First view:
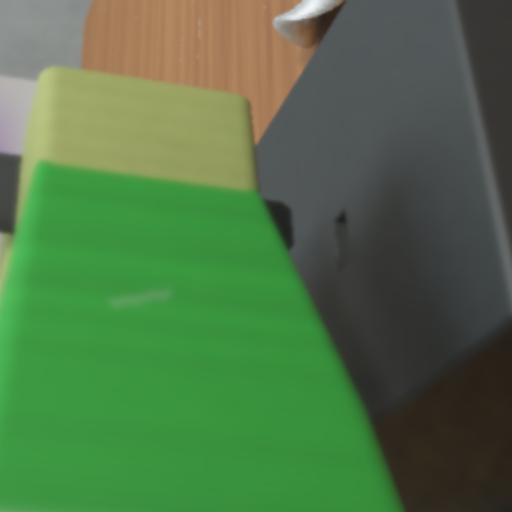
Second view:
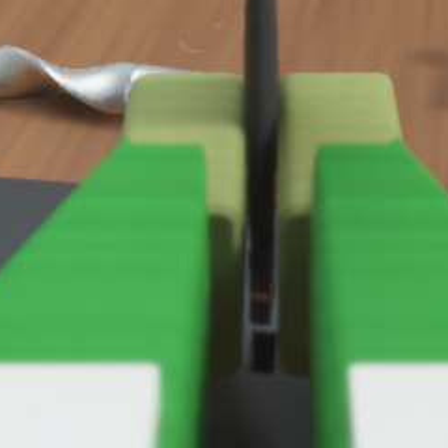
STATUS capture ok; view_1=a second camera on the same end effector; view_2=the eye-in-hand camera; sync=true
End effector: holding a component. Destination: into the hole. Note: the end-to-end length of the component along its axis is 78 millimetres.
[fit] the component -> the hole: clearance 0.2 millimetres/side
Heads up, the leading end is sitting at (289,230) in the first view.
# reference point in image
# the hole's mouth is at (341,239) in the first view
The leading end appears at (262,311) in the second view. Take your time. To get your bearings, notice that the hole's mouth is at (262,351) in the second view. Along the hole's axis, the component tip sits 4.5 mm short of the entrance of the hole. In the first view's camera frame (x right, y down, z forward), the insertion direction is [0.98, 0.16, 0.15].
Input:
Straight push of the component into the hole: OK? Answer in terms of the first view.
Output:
Yes. It's lined up and straight, so guide it straight in.

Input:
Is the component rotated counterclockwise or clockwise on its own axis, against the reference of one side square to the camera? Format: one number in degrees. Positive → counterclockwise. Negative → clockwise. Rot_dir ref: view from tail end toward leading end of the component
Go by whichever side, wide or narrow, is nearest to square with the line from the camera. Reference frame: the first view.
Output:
29

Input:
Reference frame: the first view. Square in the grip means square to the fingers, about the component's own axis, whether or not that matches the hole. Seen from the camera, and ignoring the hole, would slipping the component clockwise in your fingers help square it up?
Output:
No

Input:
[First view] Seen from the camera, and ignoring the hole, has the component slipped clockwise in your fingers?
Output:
Yes
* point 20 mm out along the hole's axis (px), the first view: (103,207)
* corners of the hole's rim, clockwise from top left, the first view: (344,208), (350,259), (338,271), (333,221)
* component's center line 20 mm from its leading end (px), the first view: (48,198)
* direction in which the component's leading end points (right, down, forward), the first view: [0.98, 0.16, 0.15]
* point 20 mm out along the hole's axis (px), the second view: (261,170)
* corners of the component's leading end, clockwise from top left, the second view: (256,296), (272,298), (268,326), (252,324)
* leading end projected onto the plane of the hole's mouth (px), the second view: (262,349)
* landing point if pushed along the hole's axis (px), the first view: (341,237)
